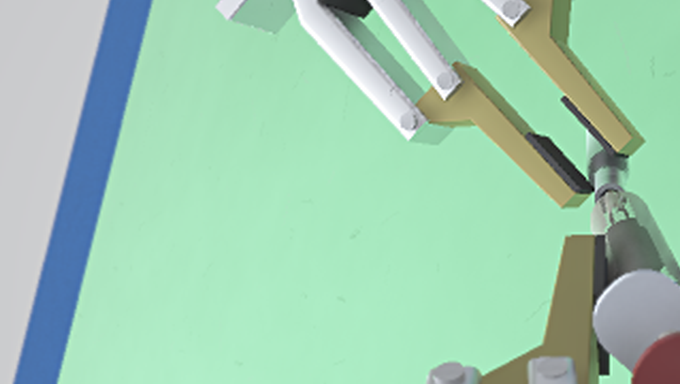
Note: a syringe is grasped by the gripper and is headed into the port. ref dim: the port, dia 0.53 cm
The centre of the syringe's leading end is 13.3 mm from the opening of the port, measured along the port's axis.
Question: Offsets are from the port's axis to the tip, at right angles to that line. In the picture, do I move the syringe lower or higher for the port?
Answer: Move it lower in the picture.
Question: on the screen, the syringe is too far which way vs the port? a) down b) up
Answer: b
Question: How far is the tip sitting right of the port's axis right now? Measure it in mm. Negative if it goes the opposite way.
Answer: -0.1
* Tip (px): (611, 198)
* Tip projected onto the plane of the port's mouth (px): (610, 184)
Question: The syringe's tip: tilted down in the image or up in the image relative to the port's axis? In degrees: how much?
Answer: 0°
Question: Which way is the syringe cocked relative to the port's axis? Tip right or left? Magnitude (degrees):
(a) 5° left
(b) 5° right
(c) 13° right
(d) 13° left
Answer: a
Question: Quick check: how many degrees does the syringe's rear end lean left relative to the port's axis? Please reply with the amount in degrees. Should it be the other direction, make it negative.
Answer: -5
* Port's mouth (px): (610, 198)
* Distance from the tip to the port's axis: 3.6 mm
